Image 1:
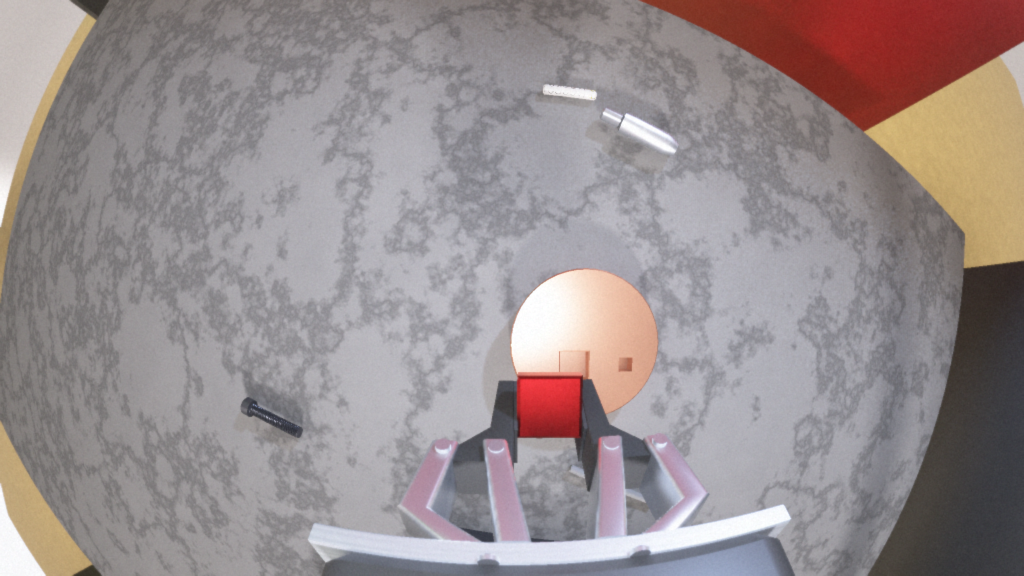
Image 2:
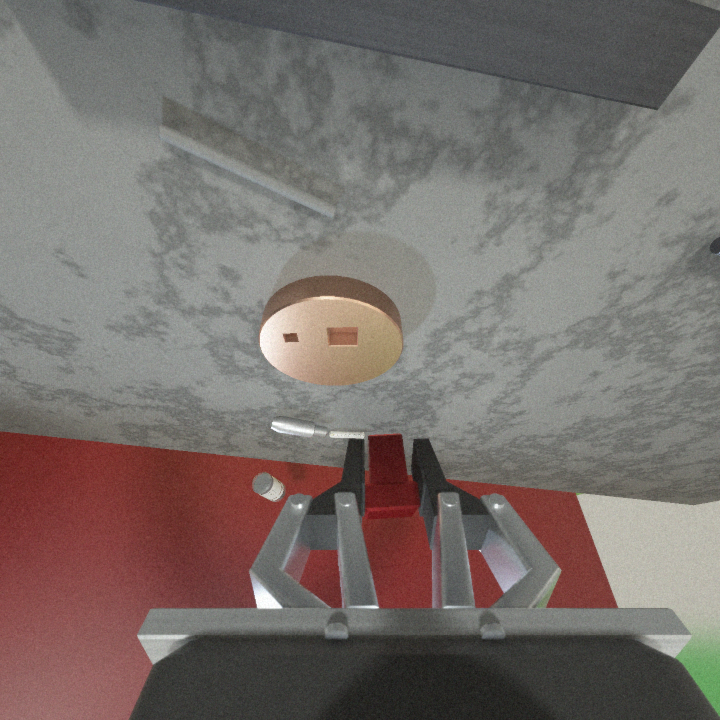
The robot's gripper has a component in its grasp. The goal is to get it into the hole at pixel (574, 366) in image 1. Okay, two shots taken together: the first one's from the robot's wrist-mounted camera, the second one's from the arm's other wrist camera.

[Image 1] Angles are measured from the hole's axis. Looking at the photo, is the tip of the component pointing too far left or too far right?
It's pointing too far right.
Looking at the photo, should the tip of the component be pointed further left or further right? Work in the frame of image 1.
It should be pointed further left.
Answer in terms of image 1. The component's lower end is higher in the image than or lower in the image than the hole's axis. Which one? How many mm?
Lower, 0.8 mm
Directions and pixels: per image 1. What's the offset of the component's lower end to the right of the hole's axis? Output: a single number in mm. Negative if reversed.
-19.1
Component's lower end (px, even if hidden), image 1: [546, 390]
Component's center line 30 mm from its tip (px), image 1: [549, 408]
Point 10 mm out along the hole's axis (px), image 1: [577, 368]
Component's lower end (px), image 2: [383, 439]
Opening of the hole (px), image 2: [342, 337]
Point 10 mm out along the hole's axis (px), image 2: [342, 352]
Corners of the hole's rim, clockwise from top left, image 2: [327, 328], [356, 327], [357, 345], [329, 346]
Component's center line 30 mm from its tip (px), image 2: [391, 514]
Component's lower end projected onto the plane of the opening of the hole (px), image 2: [377, 335]
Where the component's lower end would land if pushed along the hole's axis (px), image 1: [538, 367]
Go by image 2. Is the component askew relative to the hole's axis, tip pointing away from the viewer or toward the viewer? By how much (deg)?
Toward, 1°
